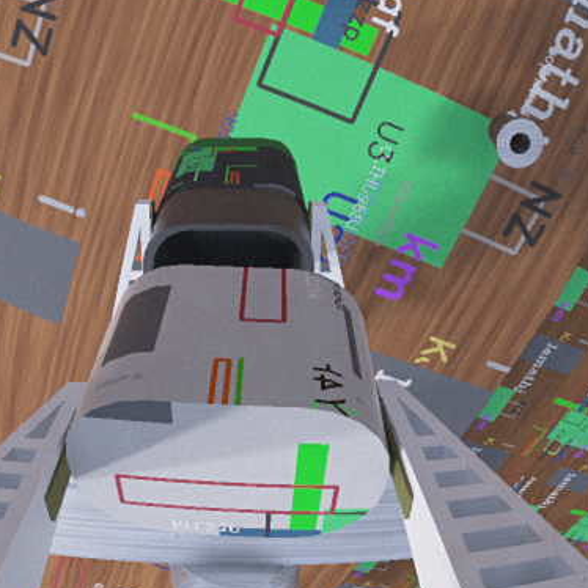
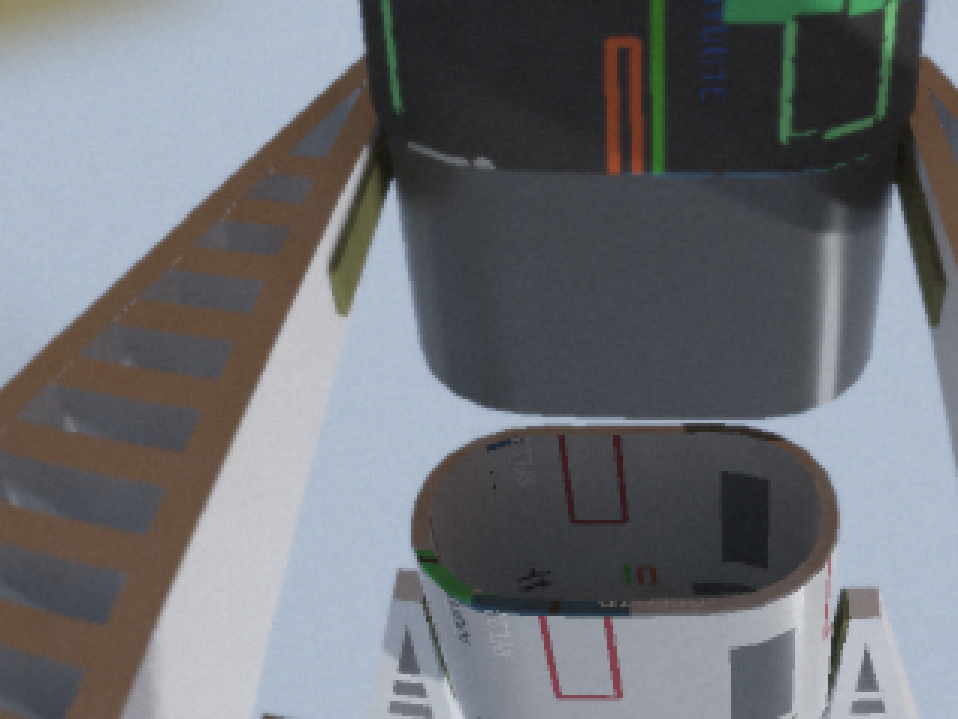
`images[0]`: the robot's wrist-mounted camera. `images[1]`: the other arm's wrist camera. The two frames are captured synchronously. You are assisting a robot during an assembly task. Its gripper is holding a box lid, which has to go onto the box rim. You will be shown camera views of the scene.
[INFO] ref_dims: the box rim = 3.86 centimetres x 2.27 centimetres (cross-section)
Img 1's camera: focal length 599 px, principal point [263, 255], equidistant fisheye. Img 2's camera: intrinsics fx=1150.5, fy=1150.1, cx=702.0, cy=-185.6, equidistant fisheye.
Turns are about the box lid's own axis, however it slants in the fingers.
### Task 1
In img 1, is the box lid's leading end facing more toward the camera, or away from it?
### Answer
away
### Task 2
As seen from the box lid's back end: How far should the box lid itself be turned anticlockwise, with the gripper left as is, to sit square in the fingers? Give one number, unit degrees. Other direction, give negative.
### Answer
1.6
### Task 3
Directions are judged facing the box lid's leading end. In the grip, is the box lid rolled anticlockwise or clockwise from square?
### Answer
anticlockwise
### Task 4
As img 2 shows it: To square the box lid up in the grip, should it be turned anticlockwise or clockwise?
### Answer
clockwise
